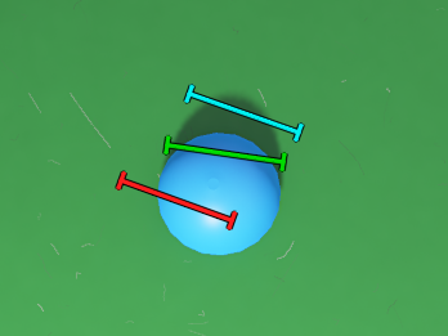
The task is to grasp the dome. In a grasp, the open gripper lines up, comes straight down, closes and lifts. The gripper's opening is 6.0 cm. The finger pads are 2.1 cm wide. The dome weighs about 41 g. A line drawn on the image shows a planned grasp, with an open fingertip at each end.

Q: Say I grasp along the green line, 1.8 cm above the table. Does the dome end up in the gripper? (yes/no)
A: no
